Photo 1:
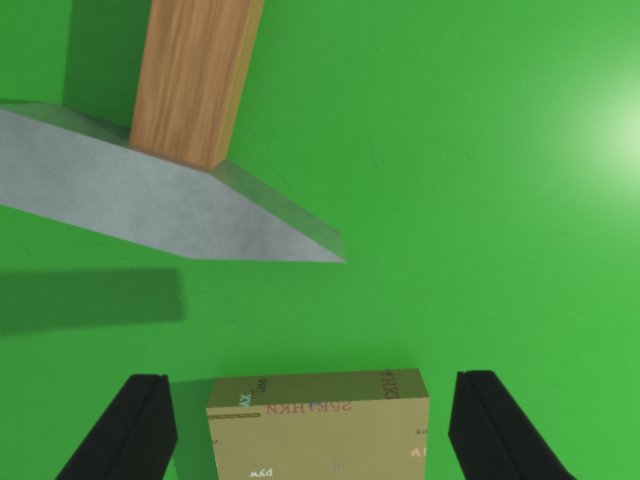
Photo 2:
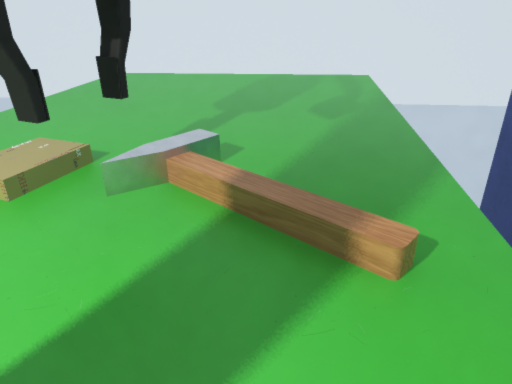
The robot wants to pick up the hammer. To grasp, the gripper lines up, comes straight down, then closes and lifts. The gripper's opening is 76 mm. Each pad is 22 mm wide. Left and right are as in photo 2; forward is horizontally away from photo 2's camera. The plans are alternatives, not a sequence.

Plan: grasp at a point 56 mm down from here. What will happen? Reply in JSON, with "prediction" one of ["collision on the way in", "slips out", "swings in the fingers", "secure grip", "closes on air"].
{"prediction": "closes on air"}

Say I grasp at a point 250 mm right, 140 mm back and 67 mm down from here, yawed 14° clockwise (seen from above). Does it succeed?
No.
